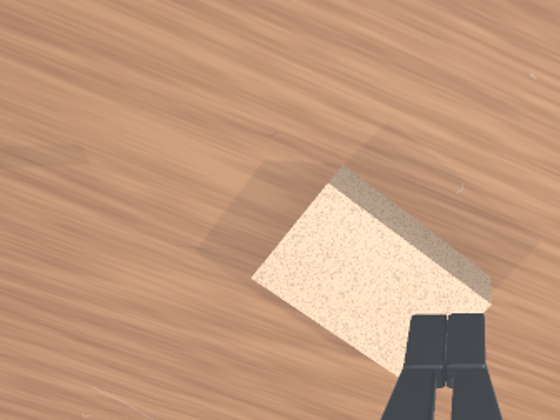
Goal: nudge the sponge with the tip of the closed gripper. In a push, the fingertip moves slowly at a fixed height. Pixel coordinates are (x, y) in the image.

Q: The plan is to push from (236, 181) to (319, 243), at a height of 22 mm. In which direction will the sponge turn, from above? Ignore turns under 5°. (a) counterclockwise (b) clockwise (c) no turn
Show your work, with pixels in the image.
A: In the image, it goes mostly right.
The center of mass is at (377, 277). Projected to the push's height, it's at (374, 285).
The push's line passes through the center of mass.
Pushing right, through the center of mass, slides it with almost no turn.
Answer: c
